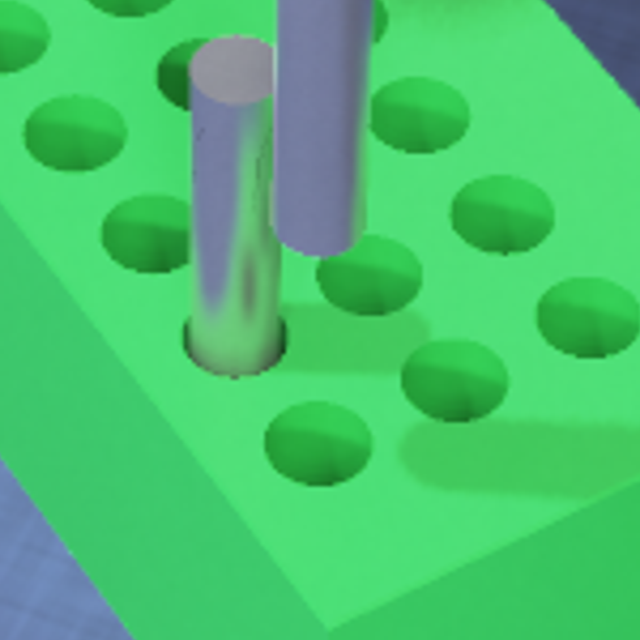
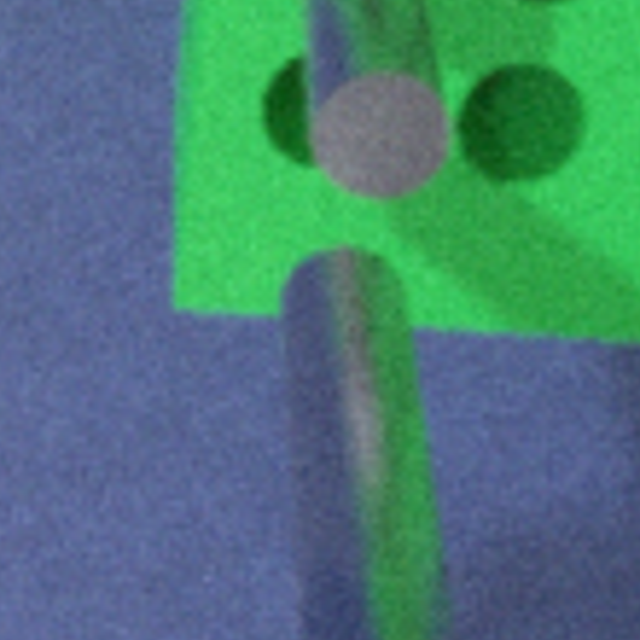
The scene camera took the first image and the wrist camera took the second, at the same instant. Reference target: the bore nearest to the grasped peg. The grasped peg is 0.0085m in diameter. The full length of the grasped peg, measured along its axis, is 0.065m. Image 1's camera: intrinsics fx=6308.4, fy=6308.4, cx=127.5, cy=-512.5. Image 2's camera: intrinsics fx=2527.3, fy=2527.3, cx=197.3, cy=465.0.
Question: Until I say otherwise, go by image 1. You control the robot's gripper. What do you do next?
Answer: It's lined up and straight, so push it straight in.
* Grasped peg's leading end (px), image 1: (319, 221)
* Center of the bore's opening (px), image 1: (318, 443)
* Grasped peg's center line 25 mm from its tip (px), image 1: (323, 27)
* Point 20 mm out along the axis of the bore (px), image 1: (321, 300)
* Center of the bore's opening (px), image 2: (327, 109)
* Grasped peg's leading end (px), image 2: (342, 302)
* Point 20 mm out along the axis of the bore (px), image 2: (340, 230)
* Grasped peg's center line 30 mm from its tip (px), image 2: (369, 562)
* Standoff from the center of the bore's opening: 31 mm
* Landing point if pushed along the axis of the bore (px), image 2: (322, 107)
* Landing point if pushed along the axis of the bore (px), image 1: (314, 444)
